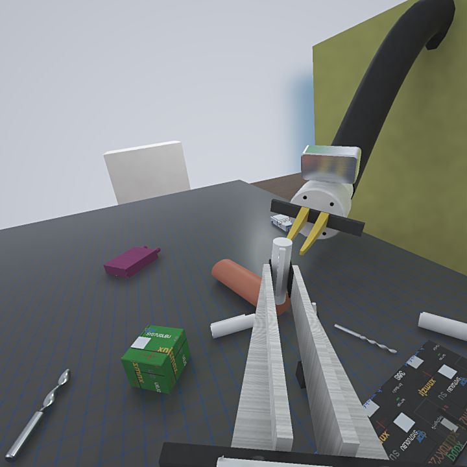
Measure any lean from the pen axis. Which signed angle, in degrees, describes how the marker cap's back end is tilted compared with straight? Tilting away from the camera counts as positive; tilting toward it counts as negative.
-3°

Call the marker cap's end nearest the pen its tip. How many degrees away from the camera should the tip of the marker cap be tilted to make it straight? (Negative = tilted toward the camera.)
-3°

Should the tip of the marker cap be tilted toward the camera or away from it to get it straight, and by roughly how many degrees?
Toward the camera, 3°

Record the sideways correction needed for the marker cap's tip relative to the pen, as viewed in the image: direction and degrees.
Right, 4°

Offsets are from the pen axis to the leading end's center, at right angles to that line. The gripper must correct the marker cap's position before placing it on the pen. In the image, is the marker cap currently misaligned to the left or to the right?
To the left

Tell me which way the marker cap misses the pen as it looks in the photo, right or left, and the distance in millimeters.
Left, 24 millimeters
